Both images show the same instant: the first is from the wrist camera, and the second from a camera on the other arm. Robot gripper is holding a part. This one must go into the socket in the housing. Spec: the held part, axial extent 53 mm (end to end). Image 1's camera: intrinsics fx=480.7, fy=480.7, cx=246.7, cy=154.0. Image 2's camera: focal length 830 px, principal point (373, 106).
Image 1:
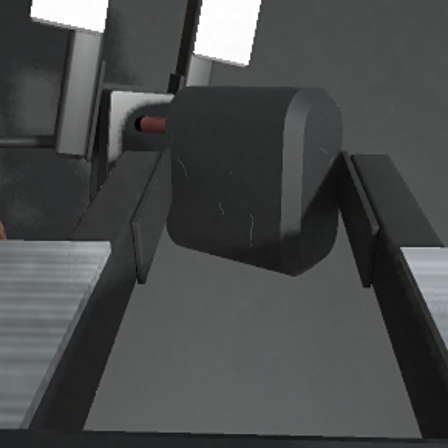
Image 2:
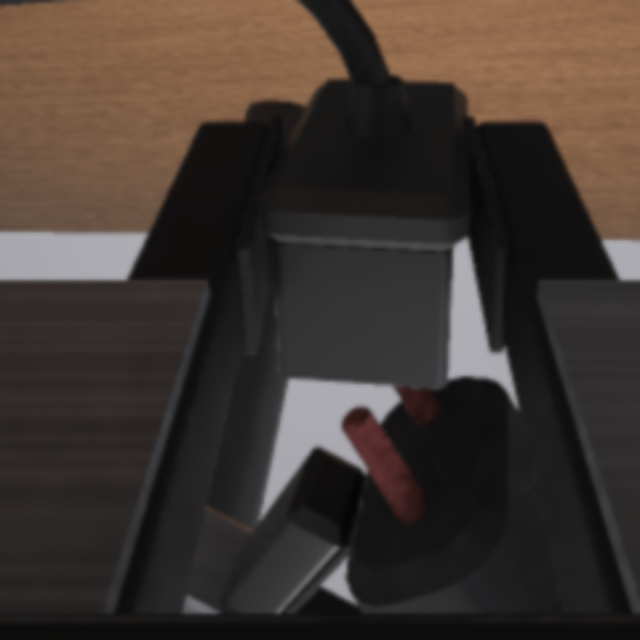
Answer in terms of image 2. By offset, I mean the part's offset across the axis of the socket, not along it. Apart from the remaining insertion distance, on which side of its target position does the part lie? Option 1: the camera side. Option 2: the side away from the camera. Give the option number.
1
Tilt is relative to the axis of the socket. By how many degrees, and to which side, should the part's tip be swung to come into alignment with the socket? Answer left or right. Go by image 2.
30 degrees, right
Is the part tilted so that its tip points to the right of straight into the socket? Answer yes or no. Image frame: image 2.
no
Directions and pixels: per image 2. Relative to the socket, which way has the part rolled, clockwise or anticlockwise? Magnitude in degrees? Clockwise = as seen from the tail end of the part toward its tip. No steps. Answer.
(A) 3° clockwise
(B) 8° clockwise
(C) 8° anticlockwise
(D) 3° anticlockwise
D
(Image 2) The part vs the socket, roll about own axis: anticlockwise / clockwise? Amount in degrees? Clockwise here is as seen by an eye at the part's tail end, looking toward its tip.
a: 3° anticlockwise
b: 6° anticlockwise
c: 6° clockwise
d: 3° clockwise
a
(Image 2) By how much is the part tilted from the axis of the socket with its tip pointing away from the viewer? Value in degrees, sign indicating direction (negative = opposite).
6
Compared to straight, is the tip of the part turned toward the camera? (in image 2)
No
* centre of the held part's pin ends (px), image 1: (145, 158)
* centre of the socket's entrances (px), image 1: (141, 156)
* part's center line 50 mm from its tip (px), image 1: (308, 181)
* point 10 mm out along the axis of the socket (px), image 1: (149, 162)
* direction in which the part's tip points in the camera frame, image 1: [-0.82, -0.09, 0.56]
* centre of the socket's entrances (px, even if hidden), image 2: (377, 293)
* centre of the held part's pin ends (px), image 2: (365, 370)
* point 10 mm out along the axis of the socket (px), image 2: (377, 355)
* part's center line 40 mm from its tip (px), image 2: (498, 583)
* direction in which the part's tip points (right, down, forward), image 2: [-0.49, -0.85, -0.20]
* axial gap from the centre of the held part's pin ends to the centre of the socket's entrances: 11.6 mm
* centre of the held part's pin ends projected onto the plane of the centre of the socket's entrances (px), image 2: (365, 297)
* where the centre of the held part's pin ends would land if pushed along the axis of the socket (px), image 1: (136, 152)
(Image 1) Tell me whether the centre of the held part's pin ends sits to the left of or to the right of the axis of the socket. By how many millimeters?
left, 1.3 mm
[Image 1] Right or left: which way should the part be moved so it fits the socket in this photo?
right
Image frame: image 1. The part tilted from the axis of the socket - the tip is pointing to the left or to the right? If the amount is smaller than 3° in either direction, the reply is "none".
left
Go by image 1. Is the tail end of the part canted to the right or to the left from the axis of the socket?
right
